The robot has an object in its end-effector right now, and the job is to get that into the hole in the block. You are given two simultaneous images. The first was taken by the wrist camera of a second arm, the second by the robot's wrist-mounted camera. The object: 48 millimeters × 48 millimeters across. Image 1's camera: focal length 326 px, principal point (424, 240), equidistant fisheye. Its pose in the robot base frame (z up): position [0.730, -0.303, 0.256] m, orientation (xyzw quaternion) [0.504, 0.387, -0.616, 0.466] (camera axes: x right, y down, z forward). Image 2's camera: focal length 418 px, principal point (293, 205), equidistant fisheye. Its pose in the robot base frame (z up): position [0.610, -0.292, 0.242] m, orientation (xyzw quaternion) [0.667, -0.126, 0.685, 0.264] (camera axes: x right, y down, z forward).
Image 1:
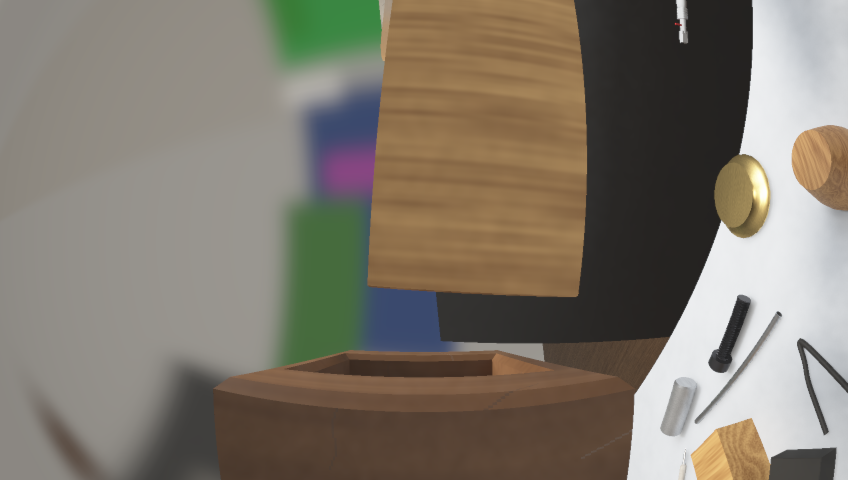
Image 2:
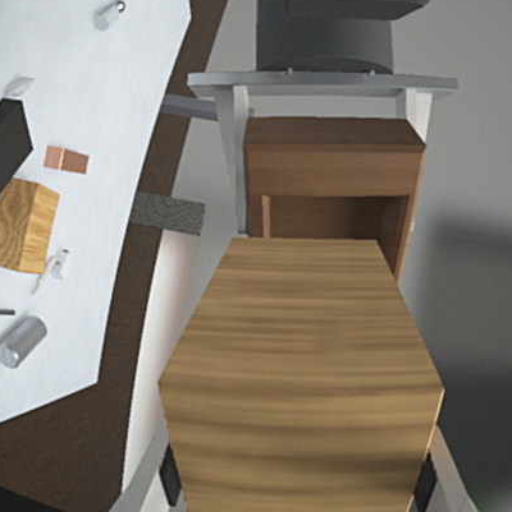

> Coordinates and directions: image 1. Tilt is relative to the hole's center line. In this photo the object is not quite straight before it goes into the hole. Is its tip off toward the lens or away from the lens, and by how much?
Away from the lens, 18°

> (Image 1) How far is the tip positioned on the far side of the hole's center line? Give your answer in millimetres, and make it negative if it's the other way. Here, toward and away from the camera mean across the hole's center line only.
3

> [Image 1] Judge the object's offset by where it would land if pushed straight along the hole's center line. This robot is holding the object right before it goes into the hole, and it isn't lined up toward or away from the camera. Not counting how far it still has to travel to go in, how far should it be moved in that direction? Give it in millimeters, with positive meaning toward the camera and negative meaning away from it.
+3 mm

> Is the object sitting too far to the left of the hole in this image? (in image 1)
No

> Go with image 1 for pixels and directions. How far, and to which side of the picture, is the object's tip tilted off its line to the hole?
5° to the left

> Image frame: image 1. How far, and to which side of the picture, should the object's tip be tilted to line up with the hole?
5° to the right

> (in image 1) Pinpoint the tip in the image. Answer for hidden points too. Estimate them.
(465, 276)

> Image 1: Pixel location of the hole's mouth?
(419, 363)

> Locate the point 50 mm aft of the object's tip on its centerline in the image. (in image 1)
(474, 107)

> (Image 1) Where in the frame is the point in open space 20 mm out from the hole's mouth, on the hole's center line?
(419, 290)

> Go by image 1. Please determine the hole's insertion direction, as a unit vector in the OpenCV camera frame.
[0.00, 0.96, -0.27]

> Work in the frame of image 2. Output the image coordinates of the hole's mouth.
(333, 253)

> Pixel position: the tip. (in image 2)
(302, 302)

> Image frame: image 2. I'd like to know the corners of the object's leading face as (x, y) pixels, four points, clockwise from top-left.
(233, 236), (375, 239), (364, 357), (238, 355)

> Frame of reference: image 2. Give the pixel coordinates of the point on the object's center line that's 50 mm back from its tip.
(300, 392)

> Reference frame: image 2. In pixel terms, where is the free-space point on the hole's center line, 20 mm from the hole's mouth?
(338, 287)

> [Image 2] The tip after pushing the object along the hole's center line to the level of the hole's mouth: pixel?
(300, 258)

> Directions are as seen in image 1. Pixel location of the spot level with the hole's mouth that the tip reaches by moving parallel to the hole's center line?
(466, 361)

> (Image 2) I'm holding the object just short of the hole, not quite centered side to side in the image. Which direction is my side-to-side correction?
Rightward.

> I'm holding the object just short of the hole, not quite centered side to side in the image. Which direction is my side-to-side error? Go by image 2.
Leftward.
